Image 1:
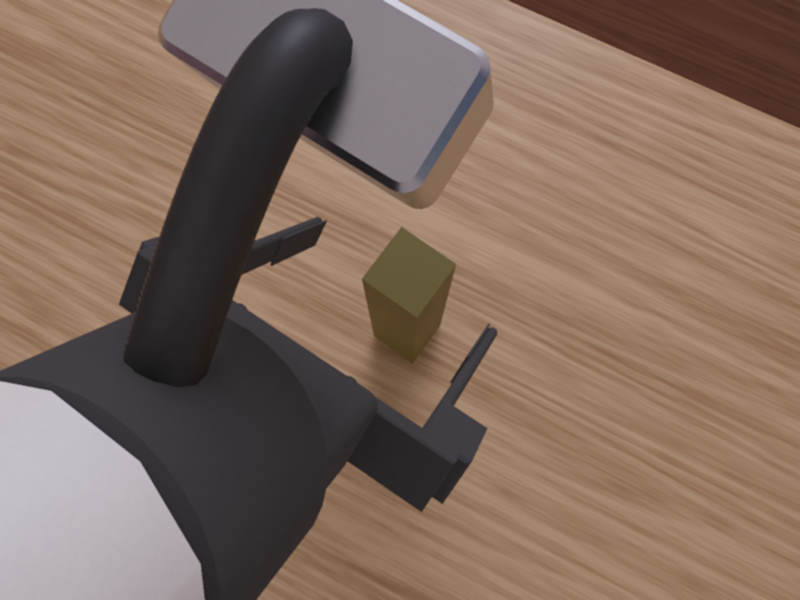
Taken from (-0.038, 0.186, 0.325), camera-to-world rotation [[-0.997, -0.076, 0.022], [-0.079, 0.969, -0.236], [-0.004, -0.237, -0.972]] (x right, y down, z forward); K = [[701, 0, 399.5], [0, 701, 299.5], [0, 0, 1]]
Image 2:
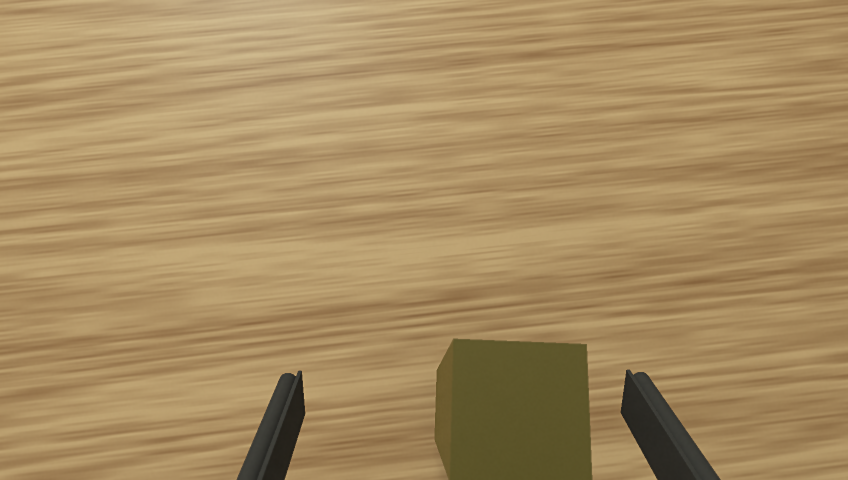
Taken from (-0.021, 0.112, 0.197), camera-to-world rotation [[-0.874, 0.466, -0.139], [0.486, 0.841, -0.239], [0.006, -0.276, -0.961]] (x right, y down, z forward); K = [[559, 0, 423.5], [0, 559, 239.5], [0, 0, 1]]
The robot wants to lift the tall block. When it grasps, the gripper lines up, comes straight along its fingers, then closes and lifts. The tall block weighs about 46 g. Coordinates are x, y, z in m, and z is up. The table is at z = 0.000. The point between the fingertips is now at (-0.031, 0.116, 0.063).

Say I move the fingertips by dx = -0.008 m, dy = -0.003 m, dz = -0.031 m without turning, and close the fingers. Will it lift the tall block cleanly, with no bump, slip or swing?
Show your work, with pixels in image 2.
Open fingertips: (343, 369) and (600, 368)
Their height above the table: 0.032 m
Way in: clear.
The fingers overlap it by 0.047 m from their tips.
Width at the pads: 0.022 m
Once gripped, the pads press on it head-on.
Weight: about 46 g
Center of mass: (485, 407)
The pads can hold that.
Answer: Yes
